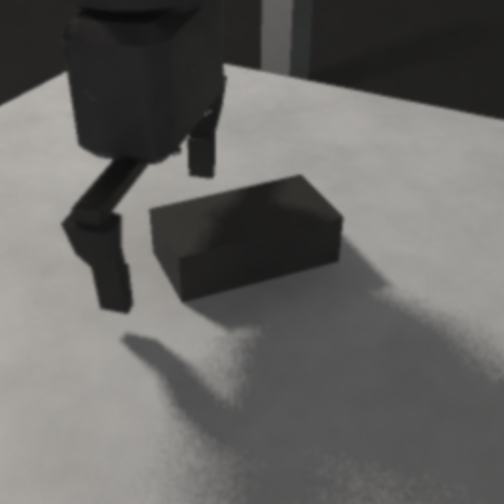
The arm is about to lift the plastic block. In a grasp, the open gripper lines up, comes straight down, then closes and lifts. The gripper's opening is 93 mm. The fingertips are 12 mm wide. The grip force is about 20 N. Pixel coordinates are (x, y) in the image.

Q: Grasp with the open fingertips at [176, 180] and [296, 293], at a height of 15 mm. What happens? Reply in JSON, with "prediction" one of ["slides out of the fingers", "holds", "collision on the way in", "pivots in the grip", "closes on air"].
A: {"prediction": "holds"}
